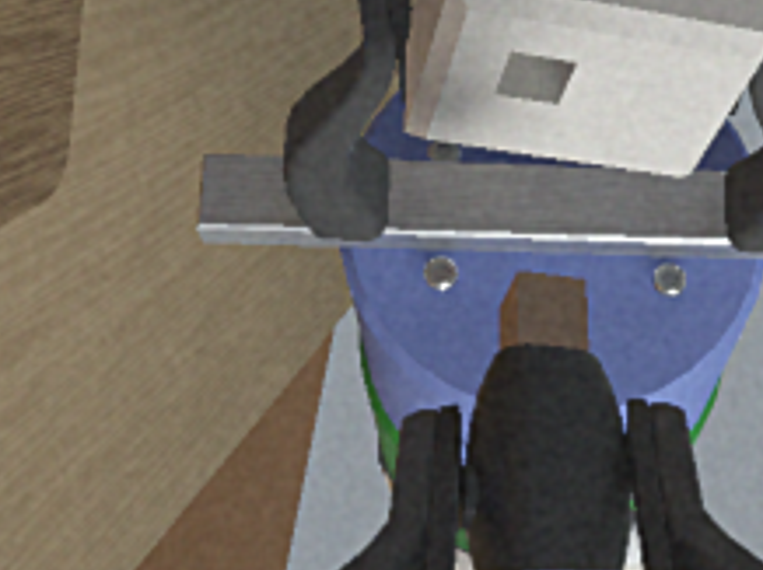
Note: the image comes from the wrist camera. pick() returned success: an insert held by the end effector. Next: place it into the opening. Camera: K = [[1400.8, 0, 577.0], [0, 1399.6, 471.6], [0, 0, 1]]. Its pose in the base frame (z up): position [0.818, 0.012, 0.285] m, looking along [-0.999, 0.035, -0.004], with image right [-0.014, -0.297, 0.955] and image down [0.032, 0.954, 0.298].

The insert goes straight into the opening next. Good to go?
Yes. It's lined up and straight, so guide it straight in.
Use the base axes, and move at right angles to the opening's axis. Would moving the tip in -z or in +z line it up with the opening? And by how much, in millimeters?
0.0 mm
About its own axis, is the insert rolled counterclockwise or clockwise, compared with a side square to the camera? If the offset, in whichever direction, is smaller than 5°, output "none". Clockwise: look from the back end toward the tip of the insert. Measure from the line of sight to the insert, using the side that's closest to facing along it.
clockwise
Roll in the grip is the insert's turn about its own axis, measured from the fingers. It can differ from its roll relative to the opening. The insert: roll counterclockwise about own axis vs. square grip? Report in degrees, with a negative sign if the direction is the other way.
-16.4
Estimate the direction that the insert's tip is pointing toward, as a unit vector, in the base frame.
[-0.42, -0.85, -0.31]
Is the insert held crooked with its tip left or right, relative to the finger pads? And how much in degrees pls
right, 0.2°
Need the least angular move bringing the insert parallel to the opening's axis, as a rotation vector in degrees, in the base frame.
[0, 0, 0]
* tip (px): (541, 291)
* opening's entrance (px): (535, 78)
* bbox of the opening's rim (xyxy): [494, 51, 577, 104]
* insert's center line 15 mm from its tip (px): (545, 431)
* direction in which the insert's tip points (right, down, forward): [-0.03, -0.92, 0.39]
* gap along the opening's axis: 25.4 mm
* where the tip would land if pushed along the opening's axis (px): (535, 79)
